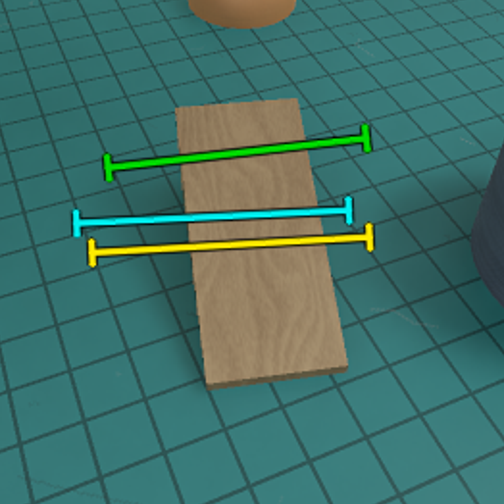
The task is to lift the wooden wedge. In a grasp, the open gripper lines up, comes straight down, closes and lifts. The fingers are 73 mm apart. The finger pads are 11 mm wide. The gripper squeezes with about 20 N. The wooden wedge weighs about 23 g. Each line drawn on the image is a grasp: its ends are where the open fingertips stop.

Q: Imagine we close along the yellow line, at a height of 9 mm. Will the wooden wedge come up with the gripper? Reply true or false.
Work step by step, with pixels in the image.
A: Open fingertips: (92, 252) and (369, 237)
Way in: clear.
The fingers overlap it by 10 mm from their tips.
Width at the pads: 33 mm
Once gripped, the pads press on it head-on.
Weight: about 23 g
Center of mass: (249, 217), 8 mm horizontally from the middle of where it's gripped
The pads can hold that.
Answer: true
